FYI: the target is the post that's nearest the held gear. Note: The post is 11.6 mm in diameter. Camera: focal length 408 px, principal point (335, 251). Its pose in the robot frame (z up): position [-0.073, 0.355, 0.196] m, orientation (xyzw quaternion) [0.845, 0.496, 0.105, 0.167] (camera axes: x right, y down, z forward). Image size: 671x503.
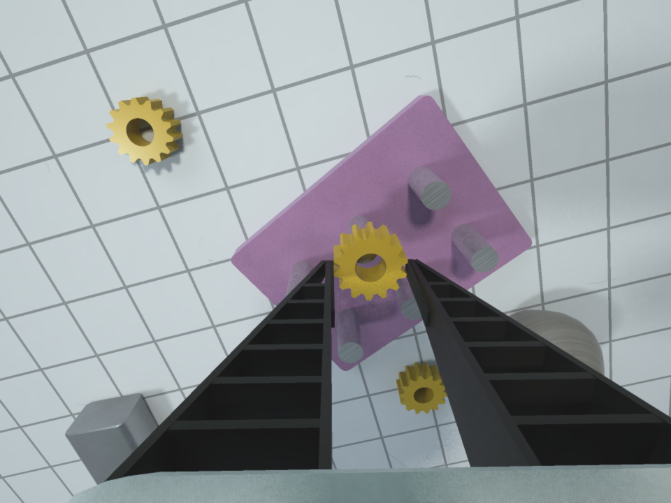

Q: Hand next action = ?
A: Shift the held gear 1.3 mm to the left. Then push it straight on.
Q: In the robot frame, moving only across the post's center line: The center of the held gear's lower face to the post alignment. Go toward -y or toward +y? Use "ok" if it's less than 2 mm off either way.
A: ok
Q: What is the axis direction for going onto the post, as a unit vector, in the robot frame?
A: [0.00, 0.00, -1.00]
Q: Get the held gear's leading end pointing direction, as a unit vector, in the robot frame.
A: [0.00, 0.00, -1.00]
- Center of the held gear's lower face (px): (367, 254)
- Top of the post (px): (363, 250)
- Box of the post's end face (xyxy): [349, 237, 377, 263]
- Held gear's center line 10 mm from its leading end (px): (370, 265)
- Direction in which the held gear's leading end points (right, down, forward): [-0.01, -0.39, 0.92]
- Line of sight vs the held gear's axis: 24°
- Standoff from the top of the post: 4.0 mm
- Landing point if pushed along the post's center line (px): (366, 250)
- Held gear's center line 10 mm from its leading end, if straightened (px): (370, 265)
